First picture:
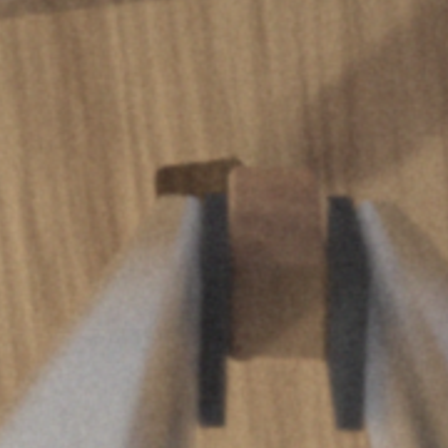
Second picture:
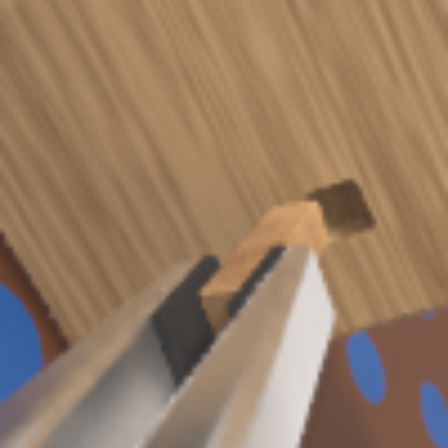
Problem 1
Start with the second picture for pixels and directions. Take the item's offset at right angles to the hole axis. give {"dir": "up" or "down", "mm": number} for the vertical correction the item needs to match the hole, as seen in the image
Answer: {"dir": "up", "mm": 2}

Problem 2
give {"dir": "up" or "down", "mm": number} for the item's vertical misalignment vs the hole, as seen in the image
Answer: {"dir": "down", "mm": 2}

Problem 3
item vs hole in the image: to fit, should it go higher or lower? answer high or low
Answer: high

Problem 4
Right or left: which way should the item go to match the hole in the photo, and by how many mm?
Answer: Right, 6 mm

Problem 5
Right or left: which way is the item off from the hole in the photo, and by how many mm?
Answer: Left, 6 mm

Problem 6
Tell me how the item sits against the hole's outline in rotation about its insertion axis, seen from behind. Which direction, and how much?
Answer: Clockwise, 8.4 degrees

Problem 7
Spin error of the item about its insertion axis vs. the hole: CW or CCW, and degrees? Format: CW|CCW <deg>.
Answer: CW 8.4
